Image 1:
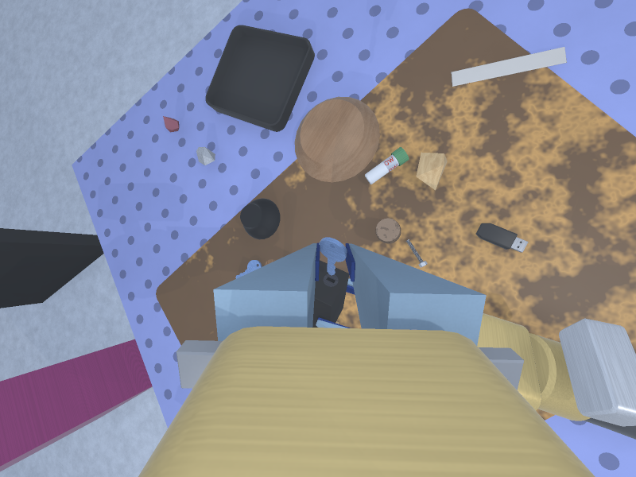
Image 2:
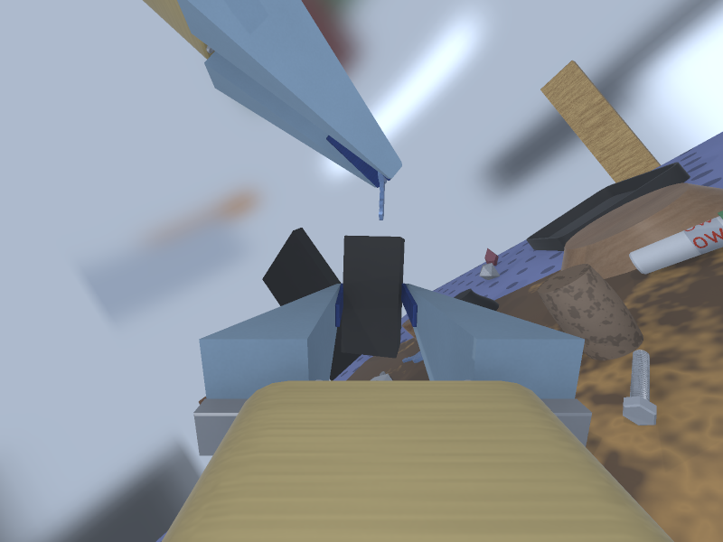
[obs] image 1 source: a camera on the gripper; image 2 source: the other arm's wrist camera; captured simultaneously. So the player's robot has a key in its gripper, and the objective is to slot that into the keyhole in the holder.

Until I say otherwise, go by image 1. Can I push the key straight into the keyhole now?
Yes. It's lined up and straight, so slide it straight in.

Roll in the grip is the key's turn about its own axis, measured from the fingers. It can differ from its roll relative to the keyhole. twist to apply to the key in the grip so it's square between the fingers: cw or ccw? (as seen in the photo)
ccw
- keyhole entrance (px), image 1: [330, 280]
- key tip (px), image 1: [331, 273]
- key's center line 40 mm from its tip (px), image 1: [333, 243]
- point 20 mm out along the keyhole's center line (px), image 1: [331, 267]
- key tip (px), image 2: [381, 220]
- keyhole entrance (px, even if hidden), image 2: [380, 237]
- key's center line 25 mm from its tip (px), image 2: [382, 178]
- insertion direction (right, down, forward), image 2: [-0.03, 1.00, 0.07]
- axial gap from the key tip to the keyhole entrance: 10 mm
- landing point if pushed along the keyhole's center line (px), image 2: [380, 237]
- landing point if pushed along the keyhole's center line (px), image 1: [330, 280]
